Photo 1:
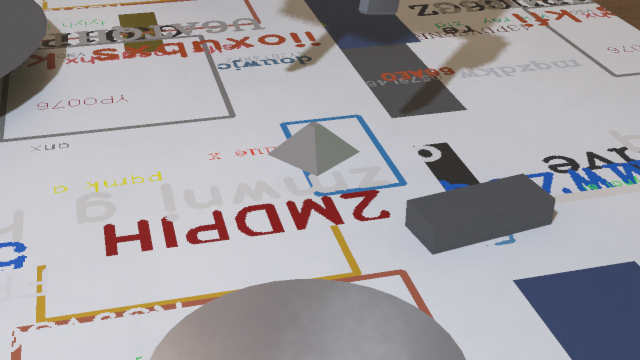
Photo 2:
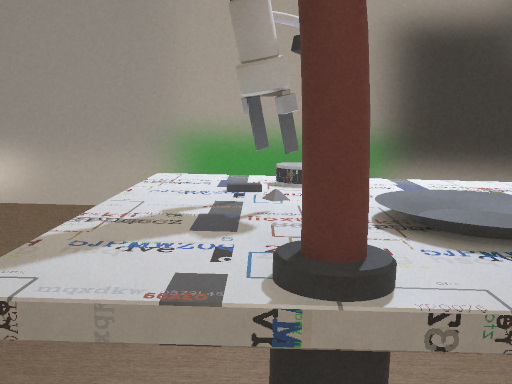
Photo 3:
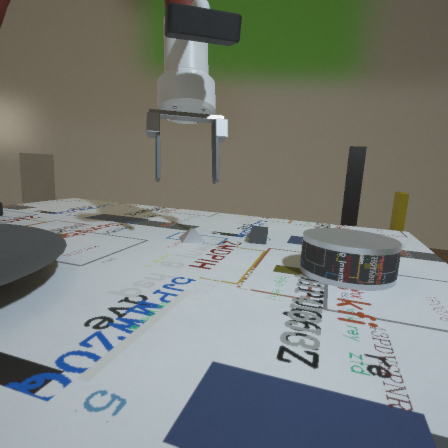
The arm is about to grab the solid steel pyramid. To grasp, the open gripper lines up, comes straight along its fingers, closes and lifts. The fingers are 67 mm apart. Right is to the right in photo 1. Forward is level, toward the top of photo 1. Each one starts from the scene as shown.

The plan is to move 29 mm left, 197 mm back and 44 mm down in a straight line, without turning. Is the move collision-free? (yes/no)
no

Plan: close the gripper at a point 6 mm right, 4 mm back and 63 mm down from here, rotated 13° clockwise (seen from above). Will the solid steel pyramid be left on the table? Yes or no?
Yes

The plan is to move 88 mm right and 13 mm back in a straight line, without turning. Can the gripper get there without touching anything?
Yes

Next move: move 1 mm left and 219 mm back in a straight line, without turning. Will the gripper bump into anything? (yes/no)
no

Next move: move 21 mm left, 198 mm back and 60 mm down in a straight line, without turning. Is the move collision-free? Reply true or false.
false

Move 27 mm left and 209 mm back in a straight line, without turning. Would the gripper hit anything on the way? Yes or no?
No
